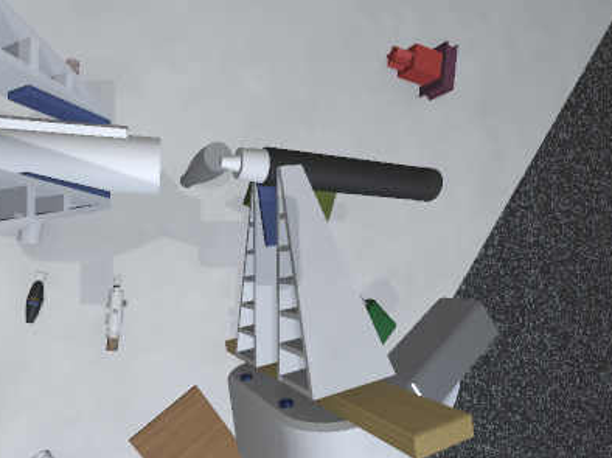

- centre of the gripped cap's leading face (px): (159,166)
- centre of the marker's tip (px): (220,161)
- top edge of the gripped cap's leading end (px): (160,137)
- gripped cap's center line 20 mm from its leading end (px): (90,162)
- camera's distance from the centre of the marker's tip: 14.5 cm
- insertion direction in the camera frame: [0.93, 0.02, 0.36]
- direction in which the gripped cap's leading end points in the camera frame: [0.97, 0.01, 0.23]
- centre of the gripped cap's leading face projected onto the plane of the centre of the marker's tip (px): (230,174)

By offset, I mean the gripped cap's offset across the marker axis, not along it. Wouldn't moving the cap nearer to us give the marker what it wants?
No

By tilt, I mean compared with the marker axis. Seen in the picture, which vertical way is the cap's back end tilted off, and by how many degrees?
Down, 2°

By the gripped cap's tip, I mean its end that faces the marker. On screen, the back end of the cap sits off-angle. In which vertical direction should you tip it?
Up

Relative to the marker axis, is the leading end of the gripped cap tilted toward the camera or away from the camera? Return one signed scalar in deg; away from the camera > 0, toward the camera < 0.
-7

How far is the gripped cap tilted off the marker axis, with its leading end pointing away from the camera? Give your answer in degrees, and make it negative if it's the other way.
-7
